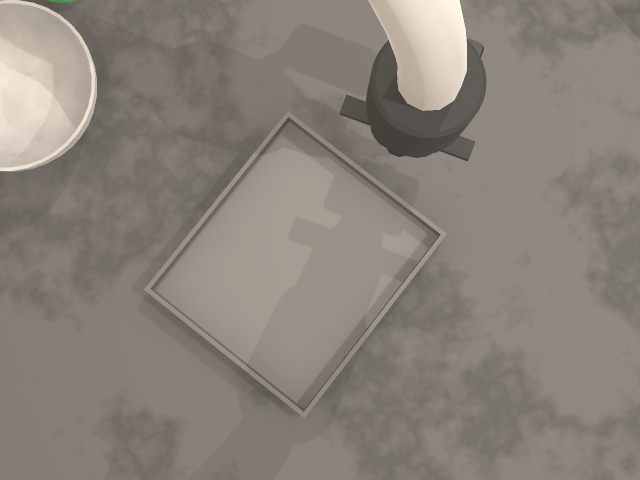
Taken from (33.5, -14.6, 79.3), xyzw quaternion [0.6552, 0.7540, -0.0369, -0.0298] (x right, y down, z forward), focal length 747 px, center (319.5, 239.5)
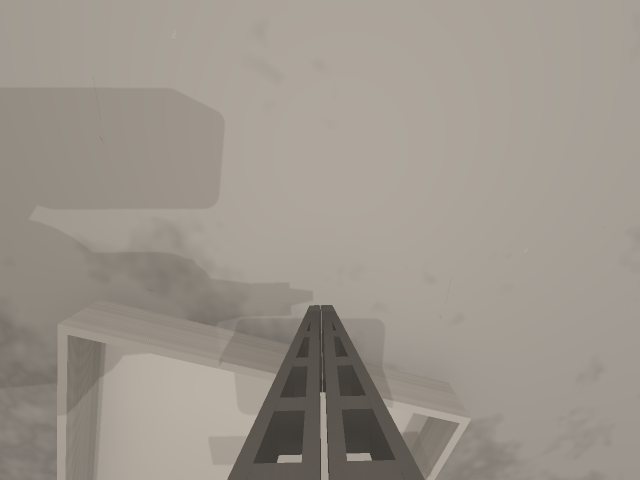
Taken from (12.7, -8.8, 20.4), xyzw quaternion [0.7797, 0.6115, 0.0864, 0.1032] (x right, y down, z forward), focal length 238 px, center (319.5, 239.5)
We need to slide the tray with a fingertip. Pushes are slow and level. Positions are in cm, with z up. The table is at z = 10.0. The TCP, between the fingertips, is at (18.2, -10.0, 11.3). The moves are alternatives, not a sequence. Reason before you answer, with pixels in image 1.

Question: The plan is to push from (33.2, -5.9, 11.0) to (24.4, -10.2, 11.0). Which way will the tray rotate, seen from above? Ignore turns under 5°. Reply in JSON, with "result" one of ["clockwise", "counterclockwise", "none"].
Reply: Center of mass: (296, 262)
Path: (418, 320) to (384, 219)
Looking along the push, its line passes 8.9 cm right of the center of mass.
Pushing on the right turns it counterclockwise.
Answer: {"result": "counterclockwise"}

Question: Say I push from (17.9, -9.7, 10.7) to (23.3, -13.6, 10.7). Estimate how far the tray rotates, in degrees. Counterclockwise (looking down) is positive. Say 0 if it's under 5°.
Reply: Center of mass: (296, 262)
Path: (398, 151) to (349, 202)
Looking along the push, its line passes 0.3 cm right of the center of mass.
That leaves almost no lever to turn it.
Answer: 0

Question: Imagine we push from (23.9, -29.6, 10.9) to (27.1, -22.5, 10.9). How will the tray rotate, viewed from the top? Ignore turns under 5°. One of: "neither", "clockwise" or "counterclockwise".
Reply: Center of mass: (296, 262)
Path: (177, 185) to (247, 229)
Looking along the push, its line passes 0.2 cm left of the center of mass.
That leaves almost no lever to turn it.
Answer: neither
